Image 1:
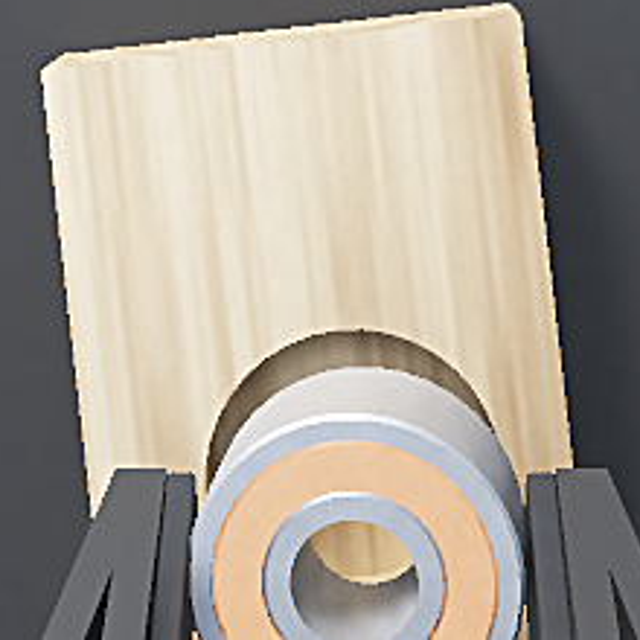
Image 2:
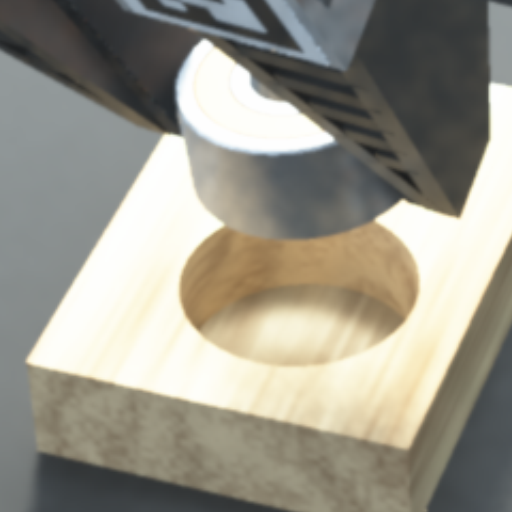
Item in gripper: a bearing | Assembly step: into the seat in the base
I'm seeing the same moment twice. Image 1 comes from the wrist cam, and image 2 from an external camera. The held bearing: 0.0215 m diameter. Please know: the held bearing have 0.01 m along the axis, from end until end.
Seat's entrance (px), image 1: (353, 478)
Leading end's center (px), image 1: (367, 523)
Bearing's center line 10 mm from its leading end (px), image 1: (354, 583)
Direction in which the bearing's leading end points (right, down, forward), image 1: [0.09, -0.02, 1.00]
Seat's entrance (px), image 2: (299, 283)
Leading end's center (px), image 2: (308, 162)
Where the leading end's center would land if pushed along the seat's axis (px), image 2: (315, 277)
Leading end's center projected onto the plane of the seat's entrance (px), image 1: (366, 459)
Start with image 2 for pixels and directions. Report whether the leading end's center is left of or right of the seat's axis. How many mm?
Right, 2 mm
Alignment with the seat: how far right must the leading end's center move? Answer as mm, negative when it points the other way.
-2
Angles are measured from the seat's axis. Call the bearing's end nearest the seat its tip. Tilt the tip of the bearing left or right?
Left
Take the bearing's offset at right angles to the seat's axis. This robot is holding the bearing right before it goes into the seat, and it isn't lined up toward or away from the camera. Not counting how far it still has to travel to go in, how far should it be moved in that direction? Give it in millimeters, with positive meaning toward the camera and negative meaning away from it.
+1 mm
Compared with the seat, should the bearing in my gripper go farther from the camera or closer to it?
It should go closer to the camera.
